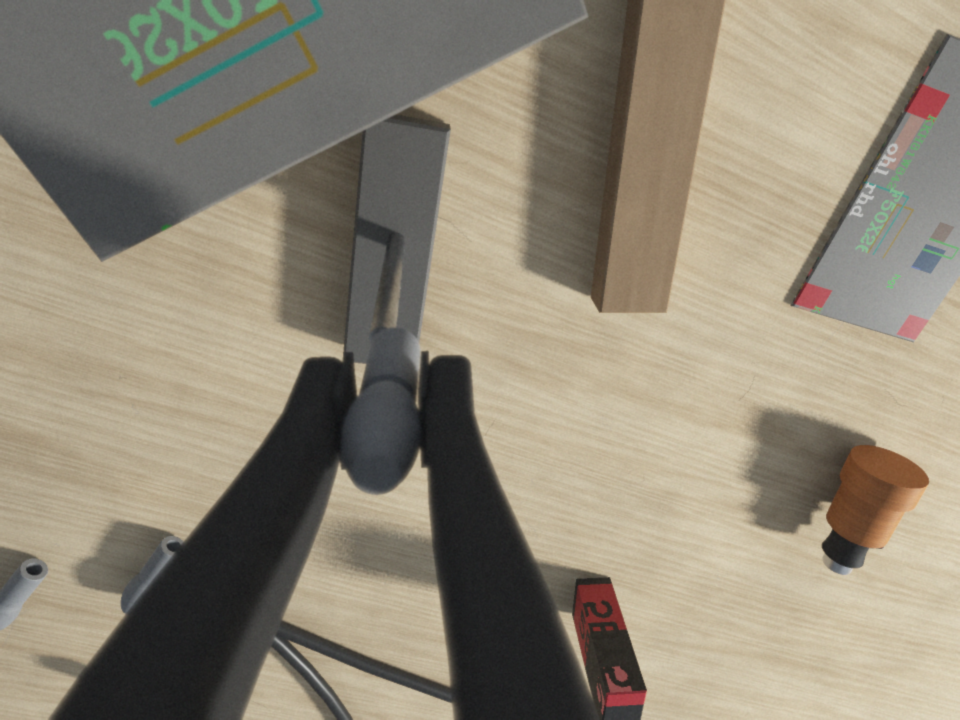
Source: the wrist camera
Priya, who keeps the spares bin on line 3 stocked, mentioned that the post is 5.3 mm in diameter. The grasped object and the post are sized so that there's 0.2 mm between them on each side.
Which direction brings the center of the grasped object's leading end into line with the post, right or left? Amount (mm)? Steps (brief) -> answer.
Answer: Leading end at (395, 349), post at (382, 338)
Gap along the axis ≈ 4.7 mm
Pushed straight on, it lands at (396, 338)
Its miss has a component of 14.4 px right
Scale that way ≈ 4.83 px/mm
Offset = 14.4 / 4.83 = 3.0 mm
So: Left, 3.0 mm

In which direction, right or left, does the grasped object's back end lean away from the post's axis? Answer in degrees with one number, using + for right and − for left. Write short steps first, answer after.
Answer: Leading end at (395, 349)
30 mm back along its center line: (382, 434)
If it were straight, that would be at (386, 433)
The difference has a component of 4.5 px left
At about 6.26 px/mm, that's 4.5 / 6.26 = 0.7 mm
Its back end leans asin(0.7 / 30) = 1° that way, so its leading end points right
So: -1

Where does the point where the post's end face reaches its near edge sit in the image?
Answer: (383, 326)

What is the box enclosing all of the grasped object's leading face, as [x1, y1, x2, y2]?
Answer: [370, 326, 420, 370]

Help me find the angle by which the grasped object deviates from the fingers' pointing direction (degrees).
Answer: 0 degrees

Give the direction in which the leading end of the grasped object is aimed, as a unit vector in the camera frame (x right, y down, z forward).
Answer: [-0.05, -0.47, 0.88]

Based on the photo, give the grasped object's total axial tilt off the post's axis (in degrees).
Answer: 1 degree
